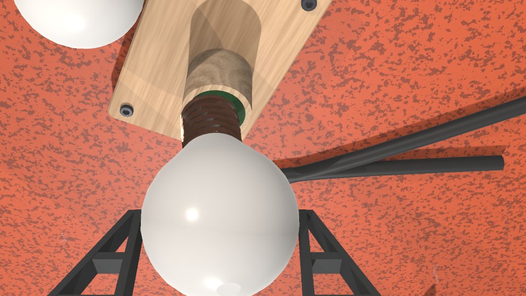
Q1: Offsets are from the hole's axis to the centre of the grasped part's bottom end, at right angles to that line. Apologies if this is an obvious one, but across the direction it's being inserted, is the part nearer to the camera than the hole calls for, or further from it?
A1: nearer
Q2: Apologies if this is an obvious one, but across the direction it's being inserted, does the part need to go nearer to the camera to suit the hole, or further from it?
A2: further
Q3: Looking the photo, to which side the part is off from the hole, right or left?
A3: Left
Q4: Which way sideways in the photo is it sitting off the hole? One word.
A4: left
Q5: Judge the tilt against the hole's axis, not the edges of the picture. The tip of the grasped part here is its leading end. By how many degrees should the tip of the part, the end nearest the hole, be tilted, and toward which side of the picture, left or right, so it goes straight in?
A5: 8° to the right
